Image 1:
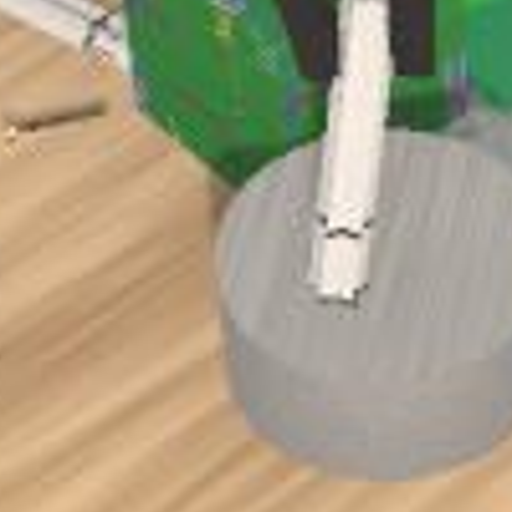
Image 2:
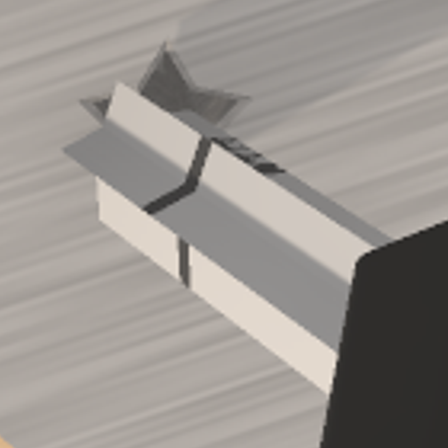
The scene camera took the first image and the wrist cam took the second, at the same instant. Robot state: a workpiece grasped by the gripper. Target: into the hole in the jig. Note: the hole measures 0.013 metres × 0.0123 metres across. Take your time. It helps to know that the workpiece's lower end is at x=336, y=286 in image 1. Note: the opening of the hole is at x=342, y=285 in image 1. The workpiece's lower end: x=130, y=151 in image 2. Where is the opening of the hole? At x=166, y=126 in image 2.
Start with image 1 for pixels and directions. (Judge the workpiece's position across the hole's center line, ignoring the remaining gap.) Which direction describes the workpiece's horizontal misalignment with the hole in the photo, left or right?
Left

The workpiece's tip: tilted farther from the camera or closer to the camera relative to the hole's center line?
closer

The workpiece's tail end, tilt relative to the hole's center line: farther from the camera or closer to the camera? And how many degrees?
16° farther

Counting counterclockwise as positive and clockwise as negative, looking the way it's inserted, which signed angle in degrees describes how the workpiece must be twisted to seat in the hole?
-10°

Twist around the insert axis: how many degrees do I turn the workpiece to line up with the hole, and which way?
10°, clockwise

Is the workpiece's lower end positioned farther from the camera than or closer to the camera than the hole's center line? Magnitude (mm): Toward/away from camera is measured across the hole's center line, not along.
3.5 mm closer

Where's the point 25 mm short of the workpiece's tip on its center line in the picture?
x=347, y=194

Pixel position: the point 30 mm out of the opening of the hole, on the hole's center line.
x=336, y=199

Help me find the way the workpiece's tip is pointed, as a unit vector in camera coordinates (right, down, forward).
[-0.13, 0.83, 0.54]

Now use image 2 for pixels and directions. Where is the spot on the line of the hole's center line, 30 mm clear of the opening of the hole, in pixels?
x=215, y=249

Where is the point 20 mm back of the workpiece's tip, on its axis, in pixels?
x=233, y=223

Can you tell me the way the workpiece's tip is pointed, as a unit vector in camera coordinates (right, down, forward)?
[-0.53, -0.37, 0.76]

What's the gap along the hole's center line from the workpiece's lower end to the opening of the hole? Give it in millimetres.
4.0 mm

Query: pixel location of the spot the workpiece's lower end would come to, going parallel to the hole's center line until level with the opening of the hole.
x=125, y=136

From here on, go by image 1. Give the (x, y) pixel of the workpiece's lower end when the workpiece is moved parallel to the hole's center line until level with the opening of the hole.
x=337, y=298

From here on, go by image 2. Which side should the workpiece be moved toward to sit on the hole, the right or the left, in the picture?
right

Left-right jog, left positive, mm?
-3.7 mm
